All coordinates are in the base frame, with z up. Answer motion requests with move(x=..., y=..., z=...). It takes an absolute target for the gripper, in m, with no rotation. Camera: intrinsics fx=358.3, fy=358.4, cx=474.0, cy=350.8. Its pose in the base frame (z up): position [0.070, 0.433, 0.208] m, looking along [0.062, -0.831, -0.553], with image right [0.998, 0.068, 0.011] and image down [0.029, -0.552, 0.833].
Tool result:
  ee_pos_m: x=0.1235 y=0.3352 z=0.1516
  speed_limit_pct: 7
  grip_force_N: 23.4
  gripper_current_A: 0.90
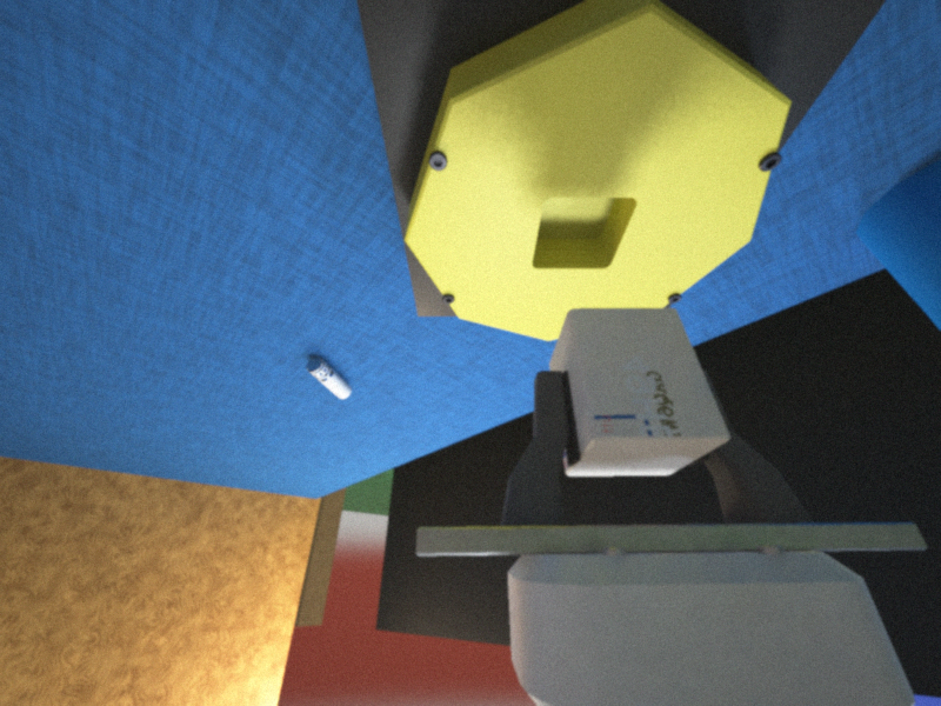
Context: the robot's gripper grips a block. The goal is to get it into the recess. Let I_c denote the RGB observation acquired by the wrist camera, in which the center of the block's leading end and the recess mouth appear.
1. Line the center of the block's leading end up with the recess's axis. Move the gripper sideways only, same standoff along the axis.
move(x=0.1239, y=0.3352, z=0.1516)

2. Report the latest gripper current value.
0.90 A

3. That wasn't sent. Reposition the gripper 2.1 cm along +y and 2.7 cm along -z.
move(x=0.1235, y=0.3562, z=0.1246)
